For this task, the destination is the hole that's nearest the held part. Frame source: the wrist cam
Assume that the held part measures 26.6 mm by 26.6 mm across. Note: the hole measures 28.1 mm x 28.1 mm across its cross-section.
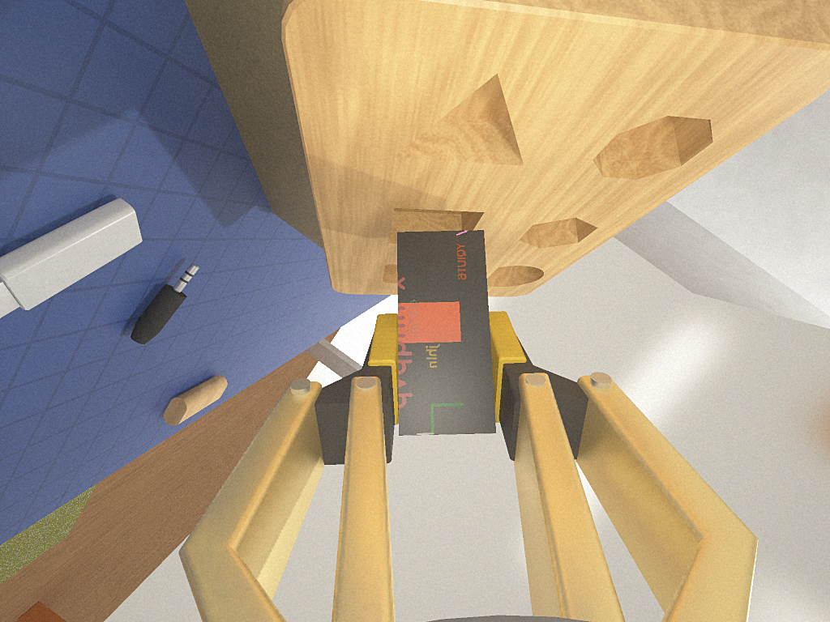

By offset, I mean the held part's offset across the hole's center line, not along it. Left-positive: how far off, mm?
-2.1 mm
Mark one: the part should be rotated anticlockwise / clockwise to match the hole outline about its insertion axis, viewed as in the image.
clockwise
